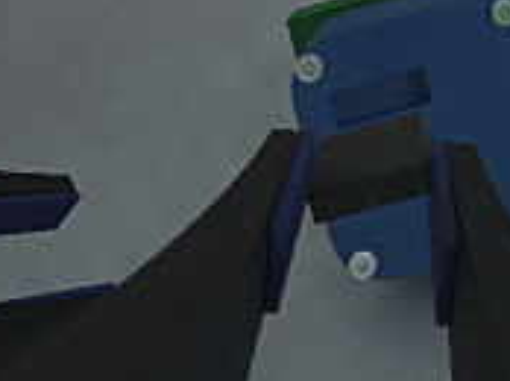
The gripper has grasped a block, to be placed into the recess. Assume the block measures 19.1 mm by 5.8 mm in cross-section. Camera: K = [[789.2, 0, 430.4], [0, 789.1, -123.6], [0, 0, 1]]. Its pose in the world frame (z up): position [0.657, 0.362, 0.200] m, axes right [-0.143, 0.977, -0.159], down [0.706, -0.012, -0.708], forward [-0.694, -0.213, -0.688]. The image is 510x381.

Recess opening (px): [380, 97]
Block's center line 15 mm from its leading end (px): [370, 176]
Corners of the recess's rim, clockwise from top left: [327, 93], [423, 66], [432, 102], [337, 129]
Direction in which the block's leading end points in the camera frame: [-0.04, -0.07, 1.00]
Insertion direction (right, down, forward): [-0.05, 0.02, 1.00]
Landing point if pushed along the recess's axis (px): [376, 97]
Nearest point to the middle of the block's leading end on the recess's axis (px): [377, 139]
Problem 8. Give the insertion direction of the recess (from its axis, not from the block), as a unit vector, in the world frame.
[-0.67, -0.26, -0.69]
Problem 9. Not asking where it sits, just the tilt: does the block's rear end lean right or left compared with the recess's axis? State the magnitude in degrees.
0°
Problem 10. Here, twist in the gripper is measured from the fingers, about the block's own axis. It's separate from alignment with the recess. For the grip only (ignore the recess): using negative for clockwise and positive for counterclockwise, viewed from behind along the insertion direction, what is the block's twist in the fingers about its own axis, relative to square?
21°
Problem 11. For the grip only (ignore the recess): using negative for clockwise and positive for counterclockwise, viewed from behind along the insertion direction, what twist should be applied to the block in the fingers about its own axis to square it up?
-21°
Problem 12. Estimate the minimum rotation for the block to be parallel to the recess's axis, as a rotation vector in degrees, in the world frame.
[1, -5, 1]
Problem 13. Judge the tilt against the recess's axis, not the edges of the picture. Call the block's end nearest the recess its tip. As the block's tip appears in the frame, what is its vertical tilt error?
Tip tilted up
